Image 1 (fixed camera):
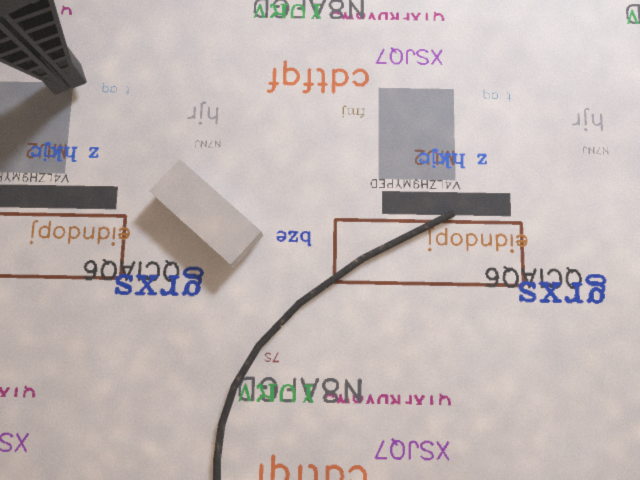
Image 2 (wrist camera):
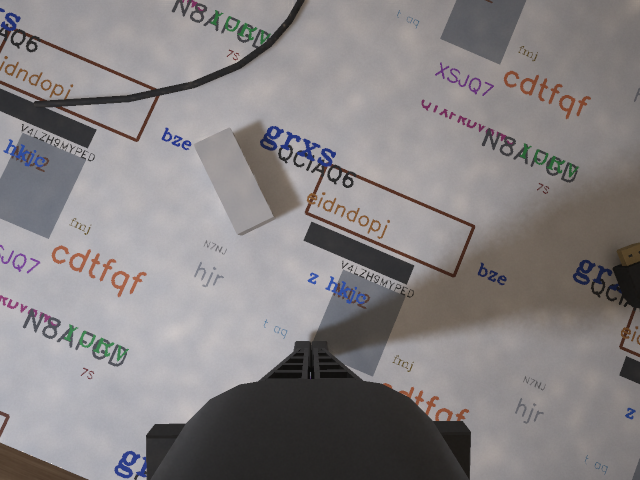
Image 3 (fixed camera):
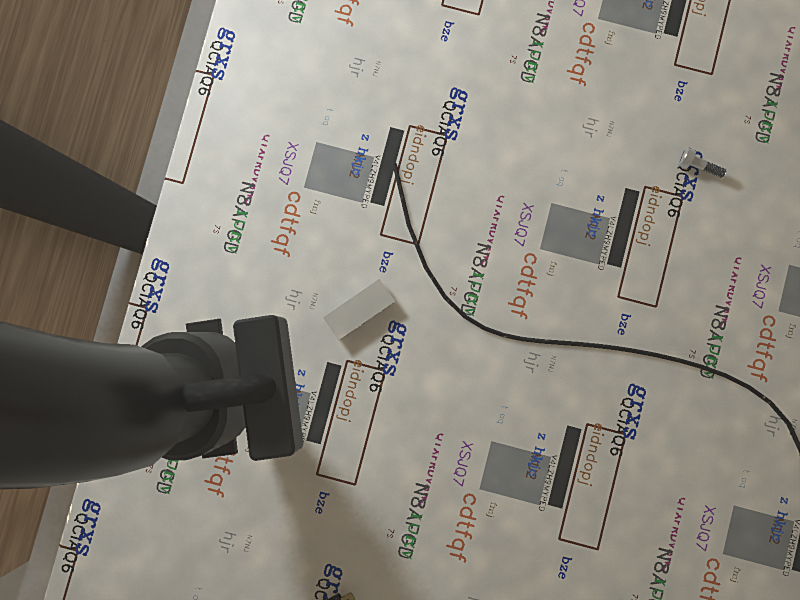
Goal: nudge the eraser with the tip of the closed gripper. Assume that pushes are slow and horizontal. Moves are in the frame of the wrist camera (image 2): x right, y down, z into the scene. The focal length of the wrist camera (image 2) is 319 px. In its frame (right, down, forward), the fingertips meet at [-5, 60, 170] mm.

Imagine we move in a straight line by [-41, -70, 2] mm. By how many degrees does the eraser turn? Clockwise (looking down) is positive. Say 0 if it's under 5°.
14

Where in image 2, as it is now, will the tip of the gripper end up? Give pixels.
[235, 220]
